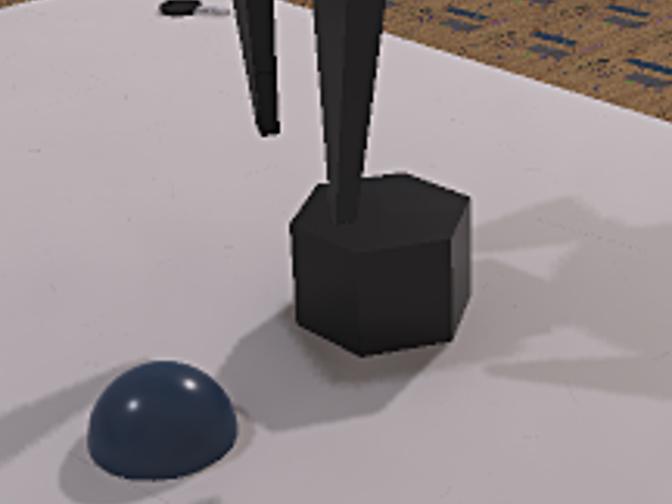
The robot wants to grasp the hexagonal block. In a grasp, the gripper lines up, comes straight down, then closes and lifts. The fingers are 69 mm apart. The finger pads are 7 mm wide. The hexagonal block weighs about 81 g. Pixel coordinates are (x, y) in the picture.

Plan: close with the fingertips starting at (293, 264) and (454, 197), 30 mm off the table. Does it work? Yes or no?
Yes
